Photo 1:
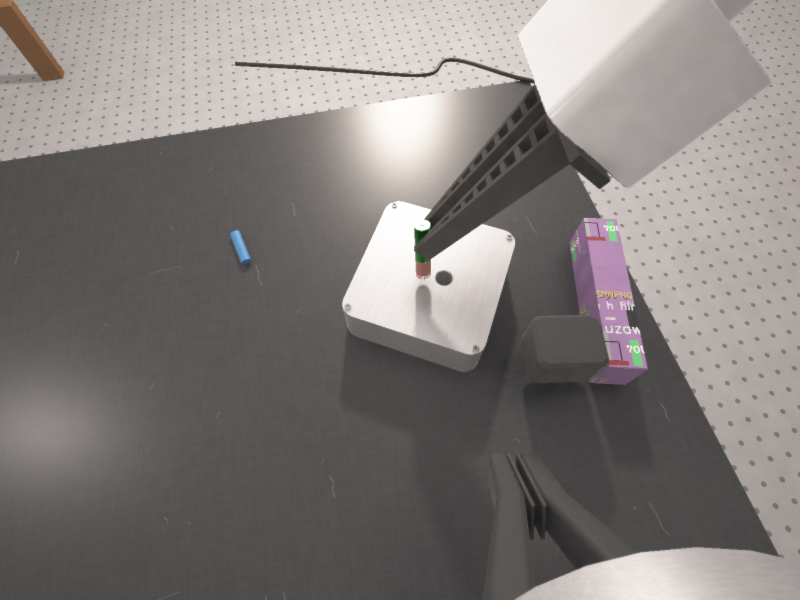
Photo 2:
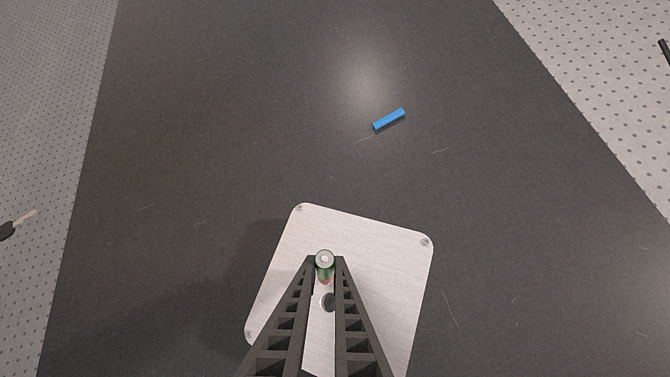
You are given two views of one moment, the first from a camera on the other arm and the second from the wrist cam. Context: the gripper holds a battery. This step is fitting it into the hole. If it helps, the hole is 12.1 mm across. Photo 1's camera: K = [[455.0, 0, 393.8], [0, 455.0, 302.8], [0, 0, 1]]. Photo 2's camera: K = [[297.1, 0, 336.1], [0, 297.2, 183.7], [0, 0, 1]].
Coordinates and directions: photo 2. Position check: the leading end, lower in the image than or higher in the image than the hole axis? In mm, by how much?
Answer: 15 mm higher
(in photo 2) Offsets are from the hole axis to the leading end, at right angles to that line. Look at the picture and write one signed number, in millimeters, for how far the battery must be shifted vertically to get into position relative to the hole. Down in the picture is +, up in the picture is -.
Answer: +15 mm
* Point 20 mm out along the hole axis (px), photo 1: (446, 262)
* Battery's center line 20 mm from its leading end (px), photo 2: (325, 269)
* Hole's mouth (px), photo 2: (329, 302)
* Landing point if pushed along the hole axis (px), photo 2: (327, 278)
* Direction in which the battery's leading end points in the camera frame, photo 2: [-0.02, 0.48, 0.88]
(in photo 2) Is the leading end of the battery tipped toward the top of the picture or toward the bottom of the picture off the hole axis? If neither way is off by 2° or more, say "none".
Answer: Down
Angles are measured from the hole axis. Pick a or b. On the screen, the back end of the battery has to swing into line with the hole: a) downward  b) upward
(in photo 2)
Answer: a
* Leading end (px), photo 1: (423, 274)
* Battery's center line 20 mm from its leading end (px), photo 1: (422, 253)
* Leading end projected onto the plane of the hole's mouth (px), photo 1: (422, 279)
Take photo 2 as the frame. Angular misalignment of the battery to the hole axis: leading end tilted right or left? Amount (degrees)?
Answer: 14° left
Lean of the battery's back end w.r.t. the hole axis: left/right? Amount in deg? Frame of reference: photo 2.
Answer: 14° right
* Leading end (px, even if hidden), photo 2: (325, 276)
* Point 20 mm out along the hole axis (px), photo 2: (321, 299)
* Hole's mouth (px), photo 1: (444, 277)
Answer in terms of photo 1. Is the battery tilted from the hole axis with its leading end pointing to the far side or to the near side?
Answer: Near side
